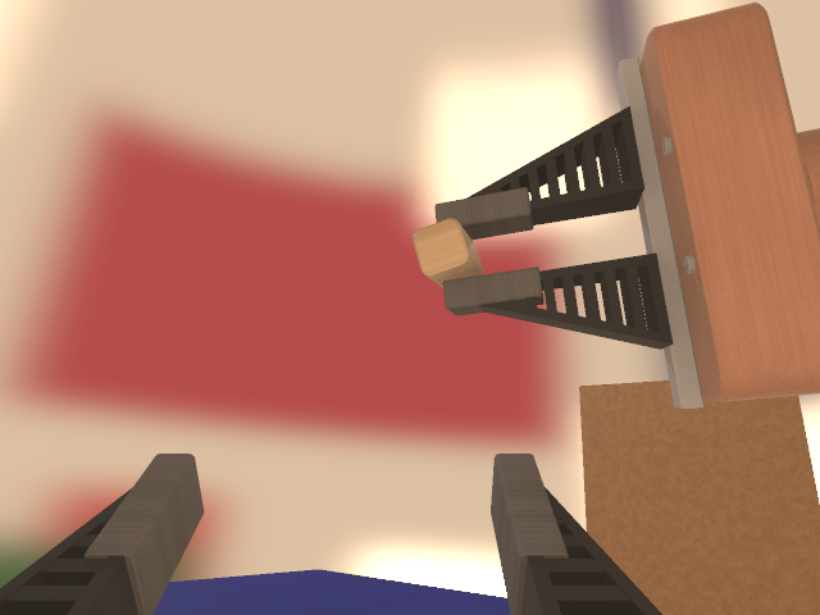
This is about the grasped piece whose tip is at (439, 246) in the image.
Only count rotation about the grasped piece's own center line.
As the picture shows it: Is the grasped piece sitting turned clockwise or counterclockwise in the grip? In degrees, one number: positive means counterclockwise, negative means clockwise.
+10.2
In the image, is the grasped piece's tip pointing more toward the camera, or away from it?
toward
